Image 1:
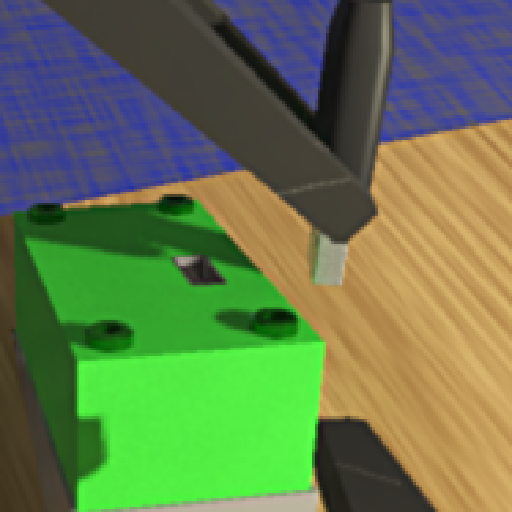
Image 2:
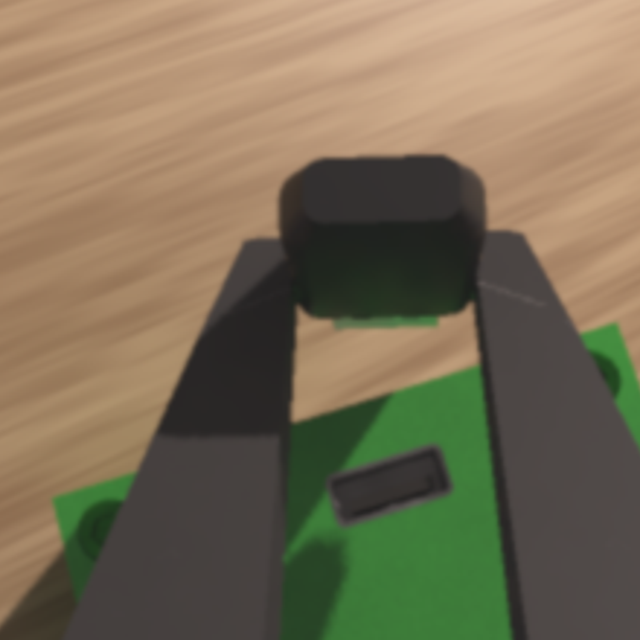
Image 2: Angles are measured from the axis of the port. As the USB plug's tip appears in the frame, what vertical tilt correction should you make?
Tip tilted up
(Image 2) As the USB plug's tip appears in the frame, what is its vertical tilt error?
Tip tilted down
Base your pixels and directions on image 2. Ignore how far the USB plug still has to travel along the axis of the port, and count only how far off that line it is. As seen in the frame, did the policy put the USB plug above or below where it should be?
Above
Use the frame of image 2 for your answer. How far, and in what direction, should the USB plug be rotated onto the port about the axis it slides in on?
16 degrees counterclockwise
